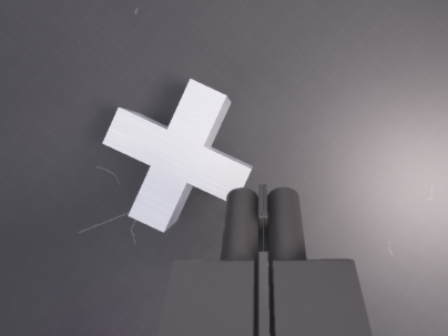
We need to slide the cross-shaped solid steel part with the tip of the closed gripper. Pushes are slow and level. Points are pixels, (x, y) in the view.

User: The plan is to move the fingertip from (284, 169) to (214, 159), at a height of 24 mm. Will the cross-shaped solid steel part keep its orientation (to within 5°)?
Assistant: Yes
